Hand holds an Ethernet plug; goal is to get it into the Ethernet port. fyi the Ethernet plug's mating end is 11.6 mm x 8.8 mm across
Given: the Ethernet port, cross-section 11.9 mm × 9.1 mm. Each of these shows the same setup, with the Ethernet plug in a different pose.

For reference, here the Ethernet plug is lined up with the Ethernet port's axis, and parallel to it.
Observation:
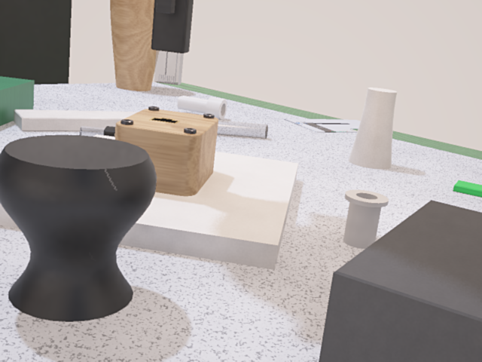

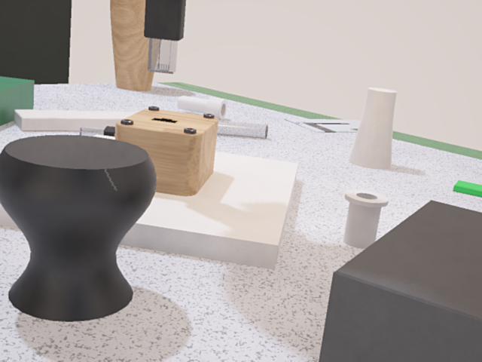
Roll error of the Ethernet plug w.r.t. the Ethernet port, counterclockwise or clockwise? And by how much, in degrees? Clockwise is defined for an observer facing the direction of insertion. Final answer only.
counterclockwise, 4 degrees
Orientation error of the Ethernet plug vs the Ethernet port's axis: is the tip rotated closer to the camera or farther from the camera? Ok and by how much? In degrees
farther, 3 degrees
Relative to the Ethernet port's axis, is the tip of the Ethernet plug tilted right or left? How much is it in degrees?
right, 1 degree
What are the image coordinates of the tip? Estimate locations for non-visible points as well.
(161, 71)
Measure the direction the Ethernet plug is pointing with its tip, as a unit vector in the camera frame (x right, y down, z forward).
[-0.10, 0.94, 0.32]

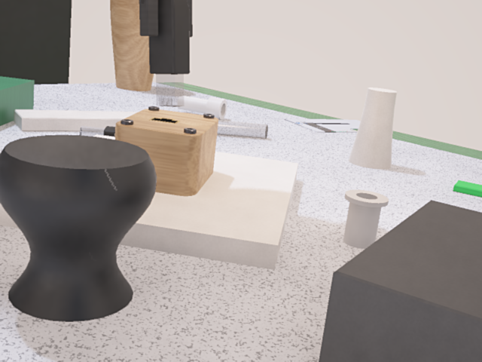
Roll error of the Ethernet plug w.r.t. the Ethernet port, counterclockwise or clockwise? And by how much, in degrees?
clockwise, 25 degrees
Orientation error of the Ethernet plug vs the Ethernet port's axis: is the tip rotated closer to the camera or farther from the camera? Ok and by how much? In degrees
closer, 5 degrees
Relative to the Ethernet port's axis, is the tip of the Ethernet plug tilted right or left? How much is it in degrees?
right, 6 degrees
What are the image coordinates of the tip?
(170, 106)
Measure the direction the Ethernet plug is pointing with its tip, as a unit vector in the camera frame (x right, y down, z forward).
[-0.01, 0.98, 0.19]

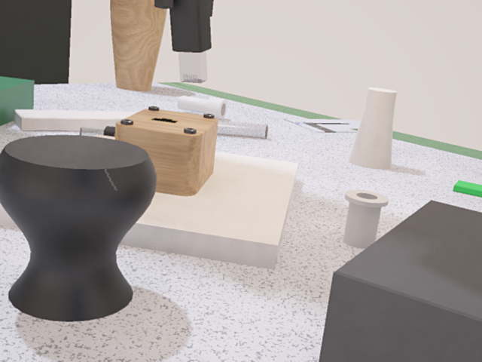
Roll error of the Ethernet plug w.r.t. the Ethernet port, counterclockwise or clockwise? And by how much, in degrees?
clockwise, 15 degrees
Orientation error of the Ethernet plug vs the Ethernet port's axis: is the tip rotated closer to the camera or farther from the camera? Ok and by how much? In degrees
farther, 5 degrees
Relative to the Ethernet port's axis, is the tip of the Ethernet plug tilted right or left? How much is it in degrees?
right, 9 degrees
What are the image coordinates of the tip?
(193, 81)
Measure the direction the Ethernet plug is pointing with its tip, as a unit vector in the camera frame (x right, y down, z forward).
[0.03, 0.93, 0.36]

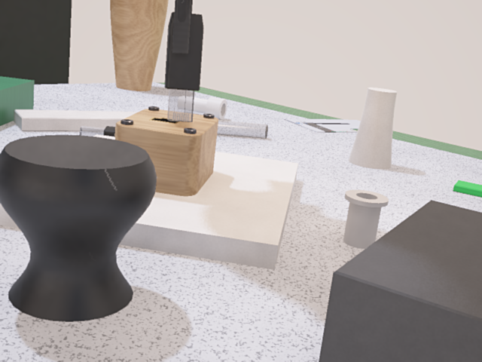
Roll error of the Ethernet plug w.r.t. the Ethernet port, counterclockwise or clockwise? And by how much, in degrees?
counterclockwise, 19 degrees
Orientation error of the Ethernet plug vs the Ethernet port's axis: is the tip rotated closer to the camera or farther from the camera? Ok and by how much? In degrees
closer, 7 degrees
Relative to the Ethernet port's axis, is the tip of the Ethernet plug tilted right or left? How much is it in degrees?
right, 1 degree
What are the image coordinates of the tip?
(179, 121)
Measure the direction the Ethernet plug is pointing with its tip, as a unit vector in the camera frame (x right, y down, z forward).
[-0.08, 0.99, 0.15]
